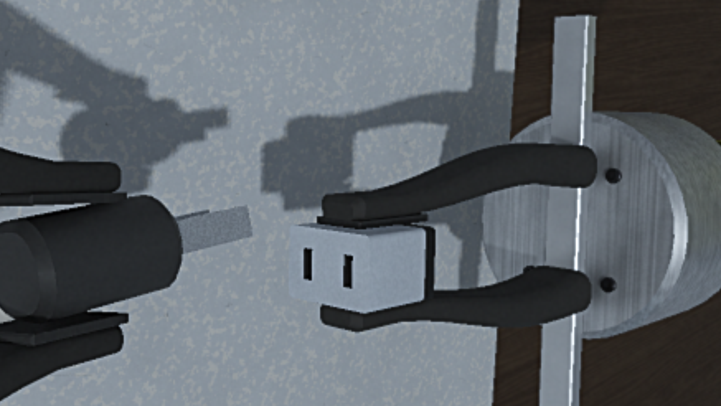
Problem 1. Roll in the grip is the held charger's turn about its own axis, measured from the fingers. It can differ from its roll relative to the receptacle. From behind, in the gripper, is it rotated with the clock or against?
against

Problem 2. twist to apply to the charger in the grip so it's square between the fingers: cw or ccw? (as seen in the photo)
cw

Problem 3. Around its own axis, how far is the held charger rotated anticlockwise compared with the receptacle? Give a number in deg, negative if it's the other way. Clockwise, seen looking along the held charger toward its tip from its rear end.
+10

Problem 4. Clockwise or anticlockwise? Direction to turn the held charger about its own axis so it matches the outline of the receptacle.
Clockwise

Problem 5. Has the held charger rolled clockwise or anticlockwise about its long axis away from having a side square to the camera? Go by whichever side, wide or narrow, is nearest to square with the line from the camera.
Clockwise

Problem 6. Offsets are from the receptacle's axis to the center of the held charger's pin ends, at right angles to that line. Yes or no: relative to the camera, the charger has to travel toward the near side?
No

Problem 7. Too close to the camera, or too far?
Too close.

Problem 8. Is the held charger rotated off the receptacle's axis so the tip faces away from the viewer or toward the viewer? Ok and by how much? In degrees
Toward, 3 deg

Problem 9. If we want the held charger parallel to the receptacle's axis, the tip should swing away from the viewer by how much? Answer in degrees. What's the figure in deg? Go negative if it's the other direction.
+3

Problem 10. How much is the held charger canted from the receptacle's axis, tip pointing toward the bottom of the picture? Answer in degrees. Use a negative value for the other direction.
-6
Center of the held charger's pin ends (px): [229, 222]
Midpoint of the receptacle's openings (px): [327, 267]
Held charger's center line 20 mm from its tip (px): [146, 242]
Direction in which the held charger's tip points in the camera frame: [0.70, -0.16, 0.69]
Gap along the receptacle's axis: 30.2 mm
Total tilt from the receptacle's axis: 7 deg
